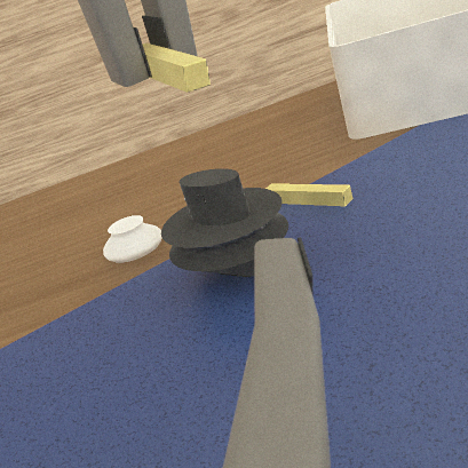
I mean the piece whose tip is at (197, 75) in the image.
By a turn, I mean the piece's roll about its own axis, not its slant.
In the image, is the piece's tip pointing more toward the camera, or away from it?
toward
